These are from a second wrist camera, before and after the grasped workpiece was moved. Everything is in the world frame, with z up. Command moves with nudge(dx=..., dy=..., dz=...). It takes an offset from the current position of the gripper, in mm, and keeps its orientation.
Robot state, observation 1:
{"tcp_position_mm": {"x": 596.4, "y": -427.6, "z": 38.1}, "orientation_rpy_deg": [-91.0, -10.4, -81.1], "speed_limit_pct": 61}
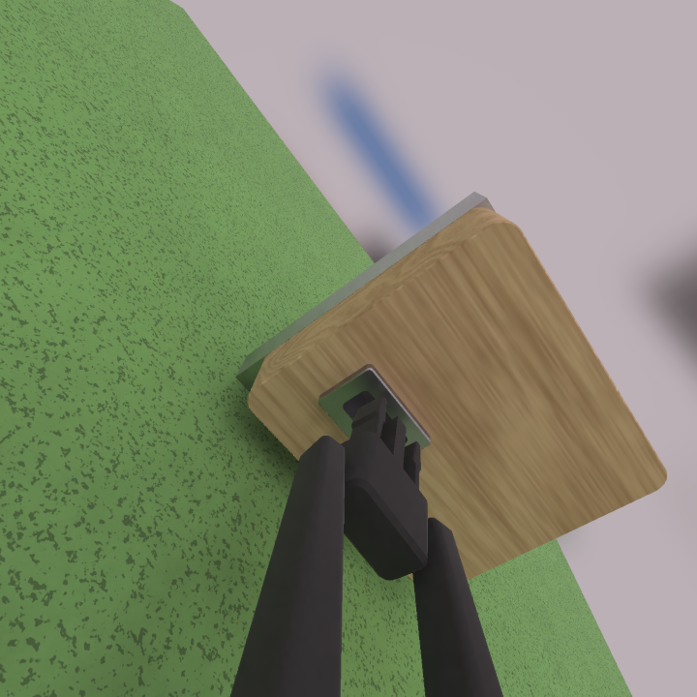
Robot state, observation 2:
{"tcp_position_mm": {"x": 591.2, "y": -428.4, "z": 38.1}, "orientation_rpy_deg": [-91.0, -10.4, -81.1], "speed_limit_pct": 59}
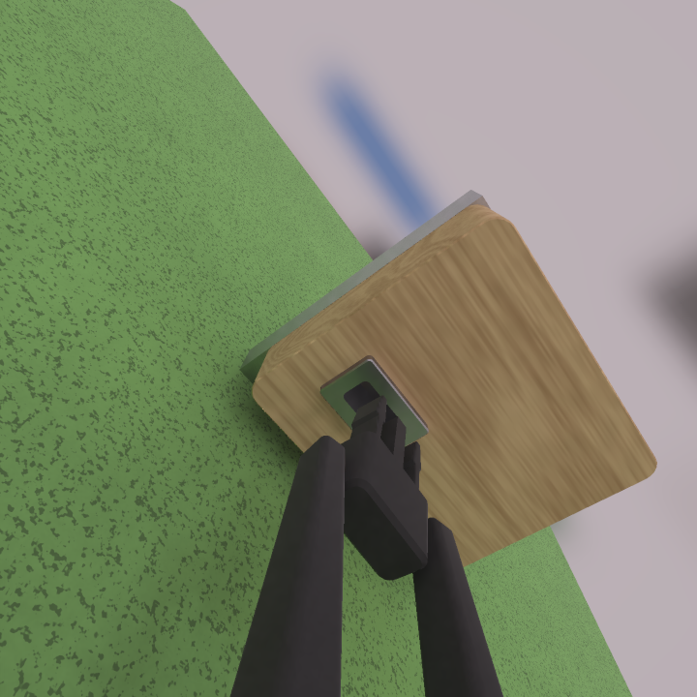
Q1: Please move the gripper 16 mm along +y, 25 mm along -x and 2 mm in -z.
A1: nudge(dx=-25.0, dy=16.0, dz=-2.0)
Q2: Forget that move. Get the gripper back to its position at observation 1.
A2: nudge(dx=5.2, dy=0.8, dz=0.0)
